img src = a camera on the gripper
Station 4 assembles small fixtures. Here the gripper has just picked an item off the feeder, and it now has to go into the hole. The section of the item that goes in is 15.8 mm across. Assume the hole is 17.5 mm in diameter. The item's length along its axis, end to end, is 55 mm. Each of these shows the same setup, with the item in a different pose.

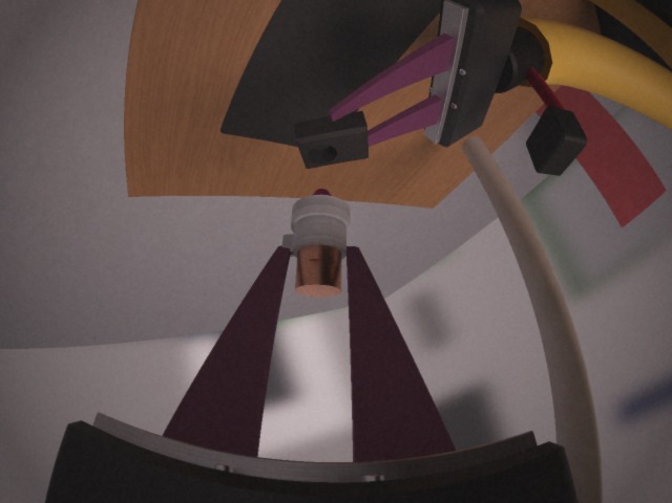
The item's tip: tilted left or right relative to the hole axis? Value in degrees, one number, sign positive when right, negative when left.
8
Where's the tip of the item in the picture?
(322, 192)
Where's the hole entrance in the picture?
(322, 154)

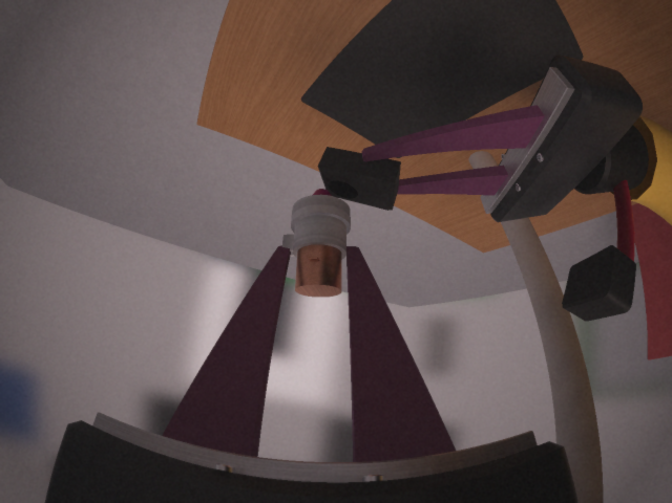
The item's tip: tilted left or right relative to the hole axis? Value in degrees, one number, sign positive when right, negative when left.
-17
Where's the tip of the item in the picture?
(322, 192)
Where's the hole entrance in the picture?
(342, 189)

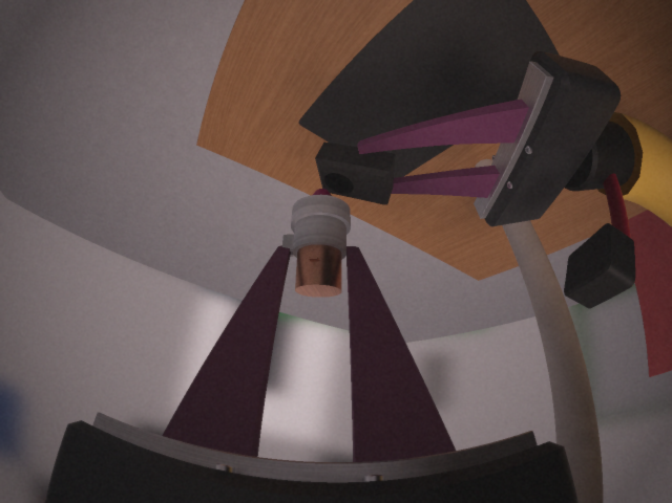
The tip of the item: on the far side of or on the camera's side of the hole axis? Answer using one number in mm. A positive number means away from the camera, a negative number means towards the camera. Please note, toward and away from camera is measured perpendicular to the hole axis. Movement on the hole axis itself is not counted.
-0.2
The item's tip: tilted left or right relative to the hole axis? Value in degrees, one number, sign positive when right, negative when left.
-18
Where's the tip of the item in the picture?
(322, 192)
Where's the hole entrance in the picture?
(338, 183)

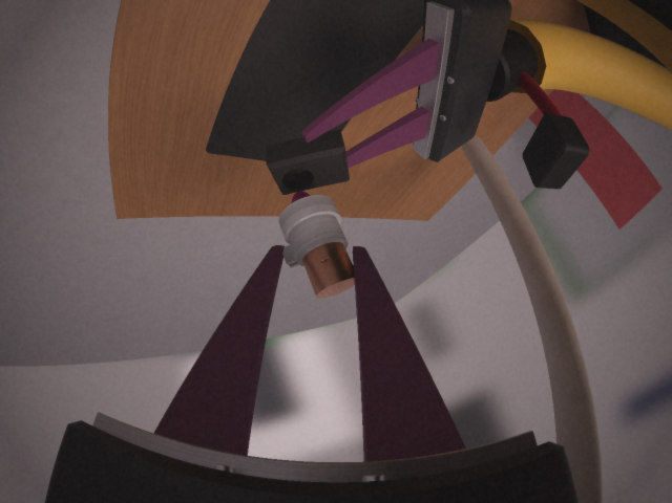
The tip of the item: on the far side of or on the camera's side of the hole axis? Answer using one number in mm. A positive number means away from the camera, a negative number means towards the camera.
3.6
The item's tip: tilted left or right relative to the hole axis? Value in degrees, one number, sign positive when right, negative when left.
-13
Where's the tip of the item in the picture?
(299, 195)
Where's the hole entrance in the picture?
(297, 179)

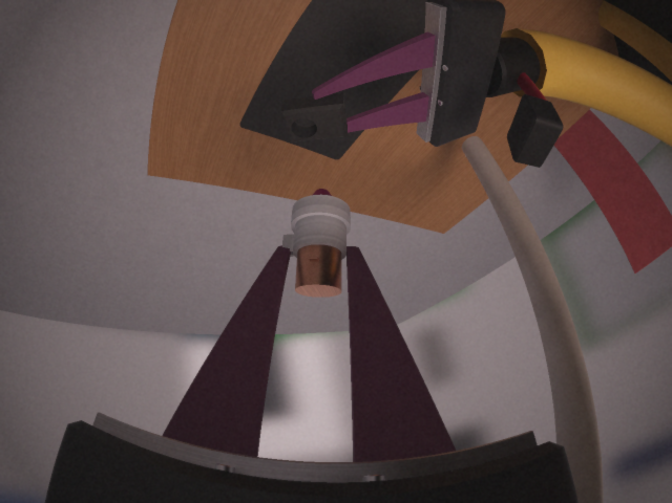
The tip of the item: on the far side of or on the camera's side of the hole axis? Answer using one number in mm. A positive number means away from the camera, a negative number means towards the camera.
-2.4
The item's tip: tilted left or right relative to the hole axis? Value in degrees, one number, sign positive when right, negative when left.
0
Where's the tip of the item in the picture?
(322, 192)
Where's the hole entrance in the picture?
(304, 128)

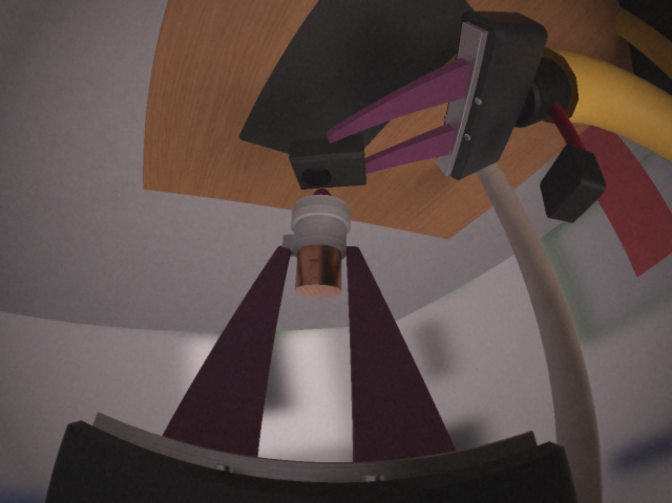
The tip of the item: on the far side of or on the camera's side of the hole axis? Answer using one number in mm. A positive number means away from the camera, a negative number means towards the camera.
-1.4
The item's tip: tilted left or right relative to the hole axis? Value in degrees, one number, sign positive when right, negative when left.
0
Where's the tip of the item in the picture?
(322, 192)
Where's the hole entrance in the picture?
(316, 176)

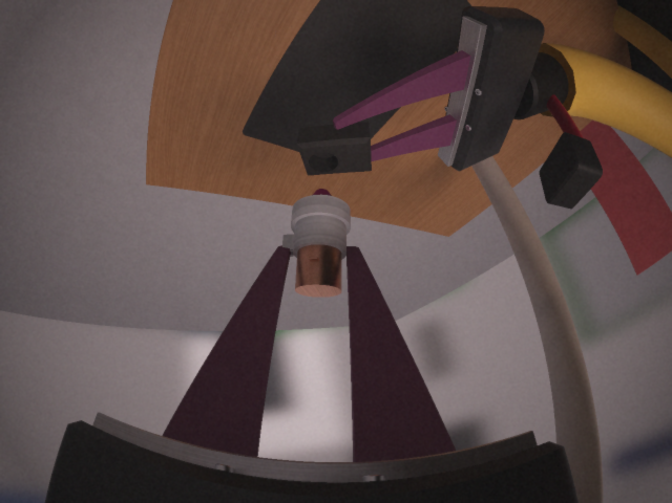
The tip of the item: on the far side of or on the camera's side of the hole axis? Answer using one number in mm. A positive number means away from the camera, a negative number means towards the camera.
0.0
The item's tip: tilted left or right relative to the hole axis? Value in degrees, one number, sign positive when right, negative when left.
0
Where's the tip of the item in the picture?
(322, 192)
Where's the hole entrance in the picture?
(323, 162)

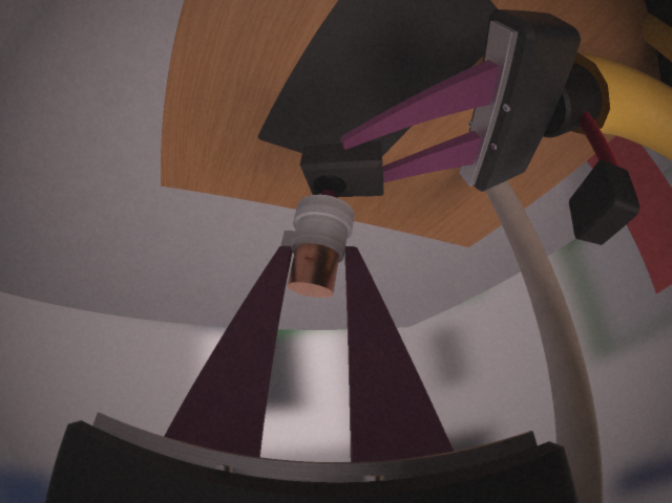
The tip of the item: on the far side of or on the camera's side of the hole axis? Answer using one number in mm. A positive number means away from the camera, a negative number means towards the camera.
5.6
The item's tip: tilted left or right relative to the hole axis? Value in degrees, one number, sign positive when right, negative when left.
4
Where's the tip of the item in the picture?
(329, 194)
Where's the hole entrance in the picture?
(329, 185)
